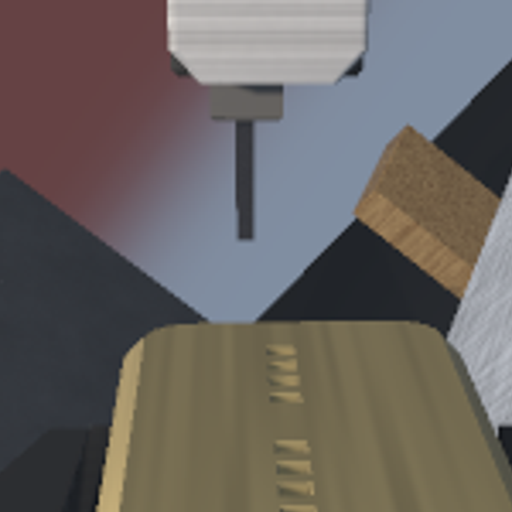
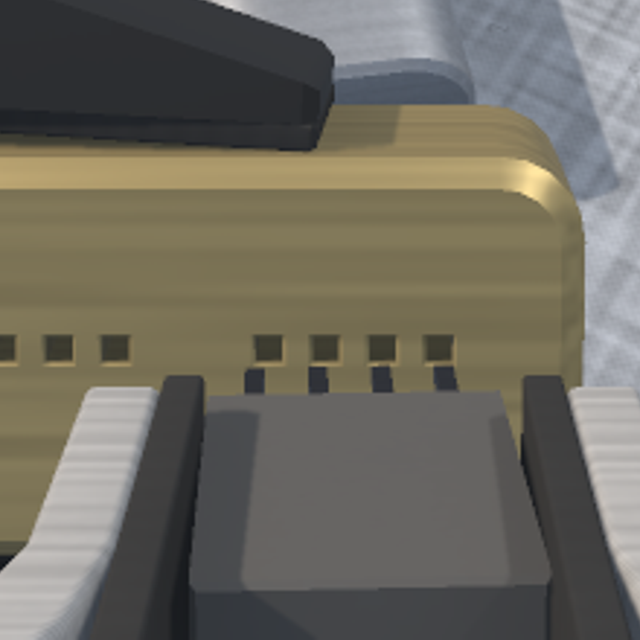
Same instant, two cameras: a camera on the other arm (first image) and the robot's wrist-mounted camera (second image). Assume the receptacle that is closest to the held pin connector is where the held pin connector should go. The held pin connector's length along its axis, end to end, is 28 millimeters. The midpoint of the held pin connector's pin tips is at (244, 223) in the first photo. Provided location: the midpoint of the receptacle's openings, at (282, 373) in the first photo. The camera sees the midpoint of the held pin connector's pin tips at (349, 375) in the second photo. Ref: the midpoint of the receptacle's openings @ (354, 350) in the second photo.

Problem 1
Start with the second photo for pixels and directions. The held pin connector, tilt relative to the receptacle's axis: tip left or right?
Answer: left

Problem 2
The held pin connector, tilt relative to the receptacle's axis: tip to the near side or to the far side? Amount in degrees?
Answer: near side, 1°

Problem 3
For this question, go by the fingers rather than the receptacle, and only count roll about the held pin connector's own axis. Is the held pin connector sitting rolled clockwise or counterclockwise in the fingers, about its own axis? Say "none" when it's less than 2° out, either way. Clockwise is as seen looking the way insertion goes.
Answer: none

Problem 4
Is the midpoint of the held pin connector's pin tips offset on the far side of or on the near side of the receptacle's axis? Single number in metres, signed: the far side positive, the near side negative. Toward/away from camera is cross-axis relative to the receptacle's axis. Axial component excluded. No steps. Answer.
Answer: -0.0025

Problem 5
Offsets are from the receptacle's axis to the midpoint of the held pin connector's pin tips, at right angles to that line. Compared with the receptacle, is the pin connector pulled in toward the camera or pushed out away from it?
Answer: Pulled in

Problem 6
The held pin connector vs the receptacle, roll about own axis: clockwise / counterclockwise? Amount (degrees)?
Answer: 0°
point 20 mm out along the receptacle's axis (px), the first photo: (280, 83)
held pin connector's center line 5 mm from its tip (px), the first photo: (244, 148)
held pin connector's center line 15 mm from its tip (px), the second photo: (359, 495)
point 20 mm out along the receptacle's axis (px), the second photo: (350, 488)
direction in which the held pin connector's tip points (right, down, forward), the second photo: [-0.04, -0.15, 0.99]
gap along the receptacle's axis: 0.0108 m
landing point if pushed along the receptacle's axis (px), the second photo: (351, 311)
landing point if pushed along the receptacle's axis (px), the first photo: (247, 374)
